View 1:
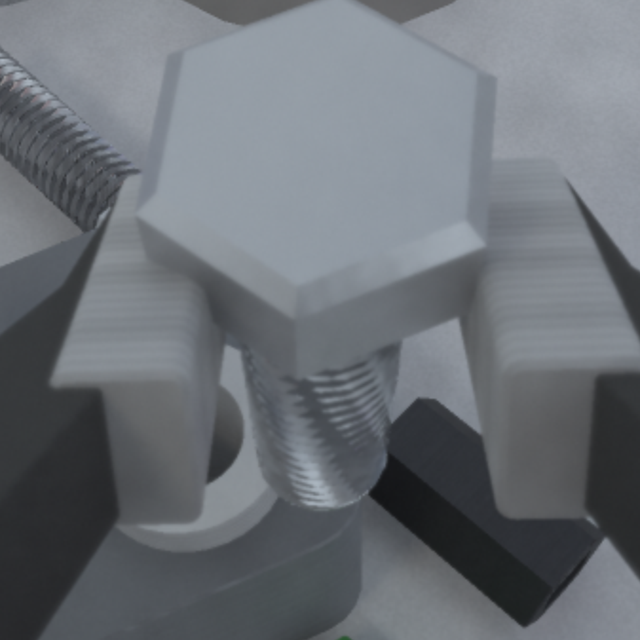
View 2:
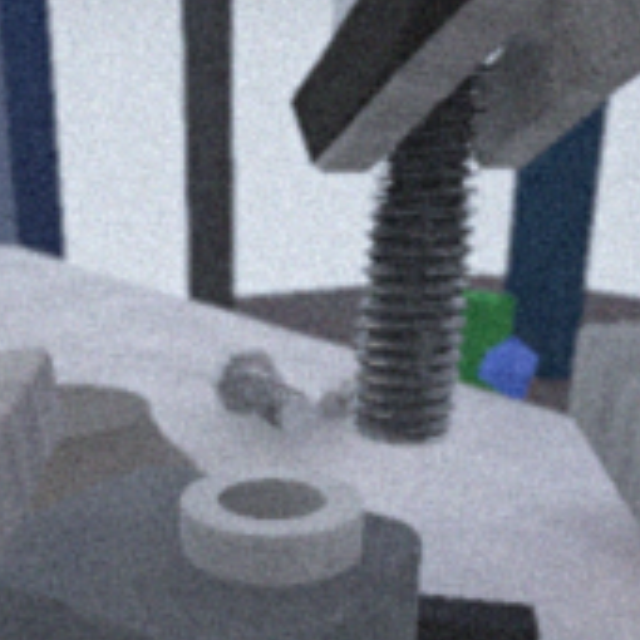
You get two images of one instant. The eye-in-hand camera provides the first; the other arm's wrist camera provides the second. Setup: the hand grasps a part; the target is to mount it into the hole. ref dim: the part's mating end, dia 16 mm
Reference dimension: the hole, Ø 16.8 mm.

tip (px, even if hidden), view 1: (321, 450)
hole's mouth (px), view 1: (180, 431)
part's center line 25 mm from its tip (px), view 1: (320, 365)
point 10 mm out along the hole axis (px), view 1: (170, 399)
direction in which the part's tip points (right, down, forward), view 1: [0.07, 0.44, 0.90]
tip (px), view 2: (398, 430)
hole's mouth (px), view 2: (271, 498)
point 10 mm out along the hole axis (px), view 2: (272, 435)
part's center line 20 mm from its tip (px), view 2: (412, 300)
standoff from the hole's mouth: 9.5 mm
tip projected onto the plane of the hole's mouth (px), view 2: (395, 488)
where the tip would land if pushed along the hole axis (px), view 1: (323, 479)

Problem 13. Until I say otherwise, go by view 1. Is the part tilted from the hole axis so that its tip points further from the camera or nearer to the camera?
further

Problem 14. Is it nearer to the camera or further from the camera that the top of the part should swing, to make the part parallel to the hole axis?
further

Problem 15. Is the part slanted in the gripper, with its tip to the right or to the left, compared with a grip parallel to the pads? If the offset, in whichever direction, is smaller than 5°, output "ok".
ok

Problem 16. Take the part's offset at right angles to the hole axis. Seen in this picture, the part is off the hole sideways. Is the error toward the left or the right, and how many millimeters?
Toward the right, 16.8 mm

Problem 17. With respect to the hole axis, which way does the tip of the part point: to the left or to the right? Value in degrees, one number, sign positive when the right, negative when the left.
-1

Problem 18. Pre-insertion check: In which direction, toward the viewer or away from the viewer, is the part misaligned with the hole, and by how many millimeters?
Toward the viewer, 10.6 mm
